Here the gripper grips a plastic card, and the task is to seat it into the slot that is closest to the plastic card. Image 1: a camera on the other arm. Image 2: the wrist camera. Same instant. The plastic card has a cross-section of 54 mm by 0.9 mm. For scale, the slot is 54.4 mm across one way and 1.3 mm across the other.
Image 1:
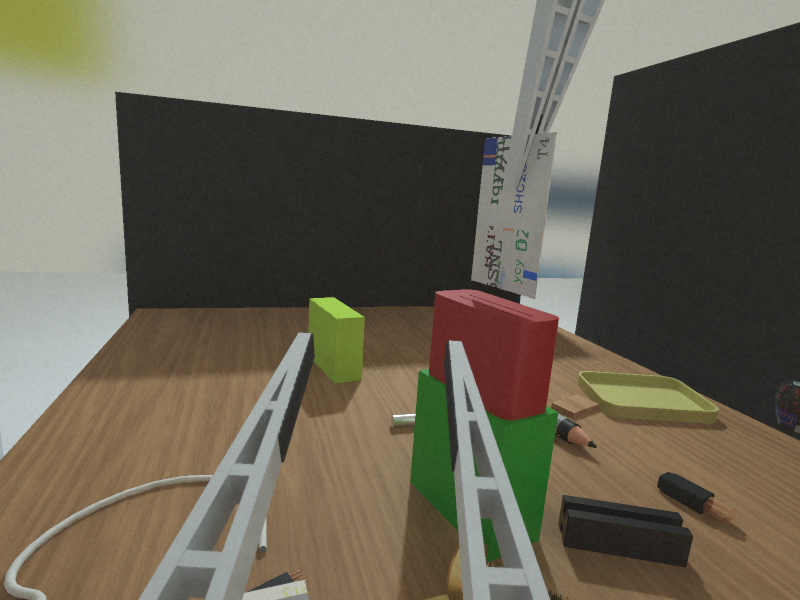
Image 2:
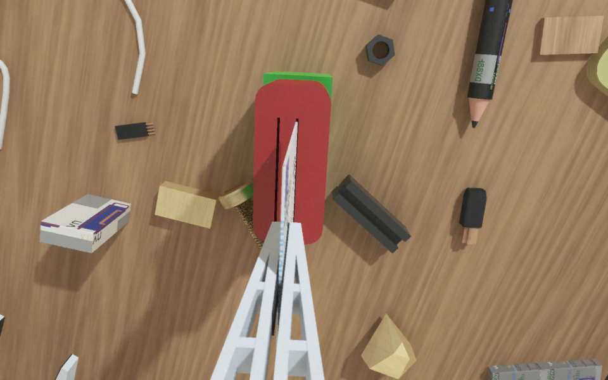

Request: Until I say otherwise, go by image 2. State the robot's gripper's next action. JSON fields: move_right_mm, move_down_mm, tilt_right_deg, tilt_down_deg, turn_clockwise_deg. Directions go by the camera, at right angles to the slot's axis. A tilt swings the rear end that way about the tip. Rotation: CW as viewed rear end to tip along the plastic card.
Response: {"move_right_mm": 0.0, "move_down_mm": 0.0, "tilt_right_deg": 0, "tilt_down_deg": 0, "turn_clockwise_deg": 0}
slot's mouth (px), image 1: (498, 304)
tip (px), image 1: (500, 288)
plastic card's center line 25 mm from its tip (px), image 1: (505, 246)
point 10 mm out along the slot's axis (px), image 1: (500, 288)
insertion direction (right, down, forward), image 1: [-0.06, 0.97, 0.22]
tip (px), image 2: (294, 180)
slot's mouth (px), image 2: (294, 174)
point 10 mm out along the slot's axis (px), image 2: (294, 180)
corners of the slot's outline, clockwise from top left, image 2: (295, 120), (298, 120), (293, 224), (291, 224)
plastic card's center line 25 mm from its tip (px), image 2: (291, 196)
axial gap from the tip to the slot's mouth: 10 mm
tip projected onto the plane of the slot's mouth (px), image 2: (294, 174)
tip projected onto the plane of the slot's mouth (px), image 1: (498, 304)
